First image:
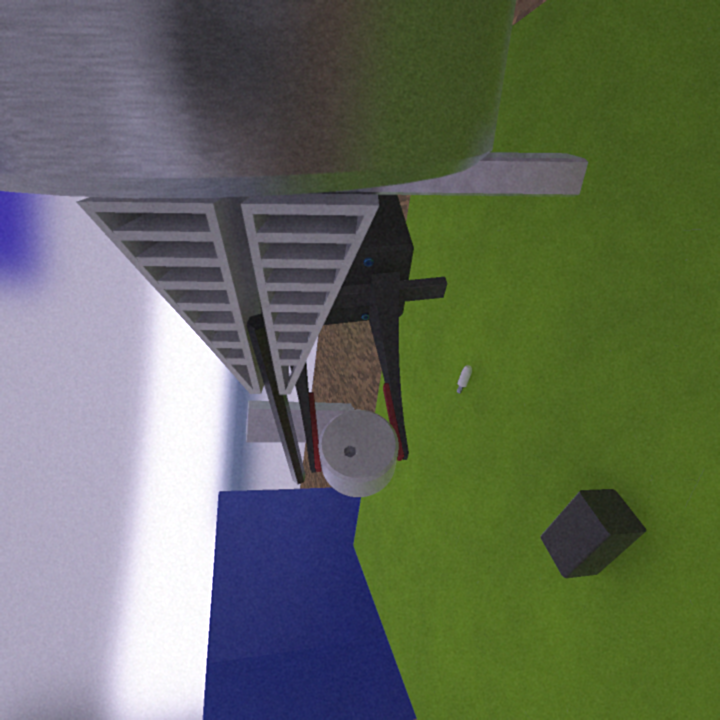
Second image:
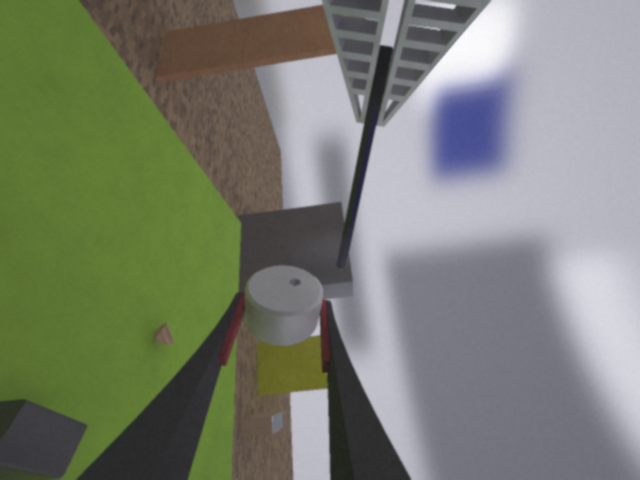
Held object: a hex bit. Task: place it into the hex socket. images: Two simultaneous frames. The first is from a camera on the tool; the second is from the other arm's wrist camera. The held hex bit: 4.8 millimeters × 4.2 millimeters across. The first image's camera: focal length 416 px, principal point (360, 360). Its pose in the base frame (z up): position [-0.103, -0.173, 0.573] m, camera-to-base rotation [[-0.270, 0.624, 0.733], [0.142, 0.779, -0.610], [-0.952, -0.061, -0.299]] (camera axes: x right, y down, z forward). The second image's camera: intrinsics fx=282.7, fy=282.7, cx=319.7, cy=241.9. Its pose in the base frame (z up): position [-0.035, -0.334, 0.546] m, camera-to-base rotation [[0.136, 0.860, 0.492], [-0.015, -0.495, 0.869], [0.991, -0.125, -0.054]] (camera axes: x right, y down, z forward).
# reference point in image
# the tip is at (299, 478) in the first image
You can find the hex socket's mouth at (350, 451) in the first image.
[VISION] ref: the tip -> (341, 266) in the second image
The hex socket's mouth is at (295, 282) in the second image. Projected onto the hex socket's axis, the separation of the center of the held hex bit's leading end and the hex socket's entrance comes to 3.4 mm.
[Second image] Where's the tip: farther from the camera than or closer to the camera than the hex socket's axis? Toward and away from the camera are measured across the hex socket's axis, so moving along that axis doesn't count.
Farther
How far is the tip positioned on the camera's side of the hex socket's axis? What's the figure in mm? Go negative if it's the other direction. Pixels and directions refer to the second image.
-11.4
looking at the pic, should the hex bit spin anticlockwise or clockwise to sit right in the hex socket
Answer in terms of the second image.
anticlockwise
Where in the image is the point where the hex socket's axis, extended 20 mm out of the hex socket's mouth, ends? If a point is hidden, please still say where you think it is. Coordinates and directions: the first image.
(349, 425)
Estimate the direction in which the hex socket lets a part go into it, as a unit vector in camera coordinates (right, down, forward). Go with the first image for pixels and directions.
[-0.01, 0.62, 0.79]
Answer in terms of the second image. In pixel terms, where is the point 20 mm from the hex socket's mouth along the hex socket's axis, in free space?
(300, 239)
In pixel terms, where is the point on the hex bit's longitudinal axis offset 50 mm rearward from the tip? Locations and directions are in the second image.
(365, 149)
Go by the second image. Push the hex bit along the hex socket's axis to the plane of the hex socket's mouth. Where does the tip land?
(339, 273)
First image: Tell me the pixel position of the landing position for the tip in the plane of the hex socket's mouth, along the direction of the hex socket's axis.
(300, 482)
